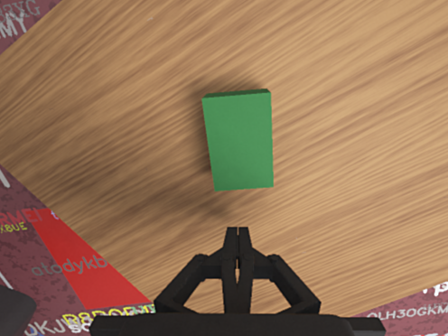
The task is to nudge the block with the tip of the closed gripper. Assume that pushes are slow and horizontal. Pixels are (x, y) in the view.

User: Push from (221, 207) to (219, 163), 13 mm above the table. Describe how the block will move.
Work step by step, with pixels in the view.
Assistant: In the view, it goes mostly up.
The center of mass is at (240, 140).
The push's line passes left of the center of mass.
Pushing up, left of the center of mass, turns it clockwise.
Answer: It slides, and turns clockwise by about 10° (seen from above).
